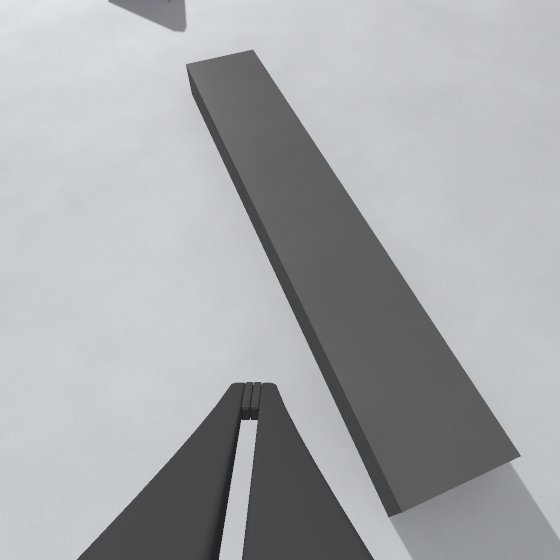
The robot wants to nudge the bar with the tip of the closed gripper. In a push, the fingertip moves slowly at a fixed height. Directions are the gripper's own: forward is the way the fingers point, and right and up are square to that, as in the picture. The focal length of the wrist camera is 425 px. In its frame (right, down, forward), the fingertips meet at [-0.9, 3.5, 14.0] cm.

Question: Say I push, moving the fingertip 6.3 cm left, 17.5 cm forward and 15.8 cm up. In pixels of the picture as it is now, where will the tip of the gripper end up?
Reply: [169, 22]

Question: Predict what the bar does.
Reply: It slides along with almost no turn.

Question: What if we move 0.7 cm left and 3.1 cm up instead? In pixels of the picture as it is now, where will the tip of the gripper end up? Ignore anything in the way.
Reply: [229, 296]

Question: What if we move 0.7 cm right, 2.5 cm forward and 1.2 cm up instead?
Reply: [276, 324]
